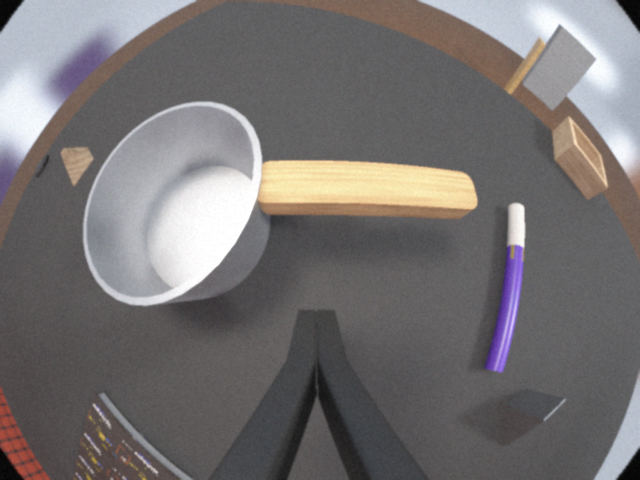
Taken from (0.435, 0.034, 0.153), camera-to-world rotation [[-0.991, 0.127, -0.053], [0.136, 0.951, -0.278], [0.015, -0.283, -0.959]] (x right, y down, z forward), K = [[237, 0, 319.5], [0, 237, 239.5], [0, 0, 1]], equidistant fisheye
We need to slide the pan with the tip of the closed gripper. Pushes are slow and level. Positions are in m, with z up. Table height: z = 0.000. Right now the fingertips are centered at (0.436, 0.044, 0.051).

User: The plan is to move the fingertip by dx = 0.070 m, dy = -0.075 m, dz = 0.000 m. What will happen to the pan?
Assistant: It slides along with almost no turn.

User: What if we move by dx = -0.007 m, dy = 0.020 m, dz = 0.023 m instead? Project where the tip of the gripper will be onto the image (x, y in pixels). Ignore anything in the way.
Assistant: (347, 391)

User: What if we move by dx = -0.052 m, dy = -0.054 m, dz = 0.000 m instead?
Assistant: (405, 200)

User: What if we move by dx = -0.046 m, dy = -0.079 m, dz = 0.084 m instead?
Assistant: (439, 12)
